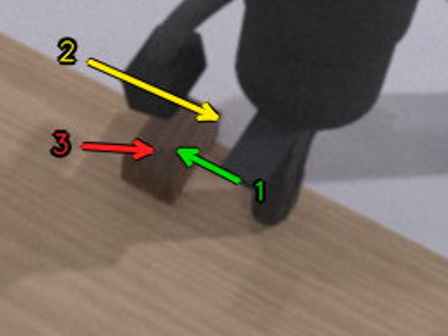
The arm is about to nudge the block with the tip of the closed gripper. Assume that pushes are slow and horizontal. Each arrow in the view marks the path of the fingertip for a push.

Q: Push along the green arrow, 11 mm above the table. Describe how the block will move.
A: It slides along with almost no turn.
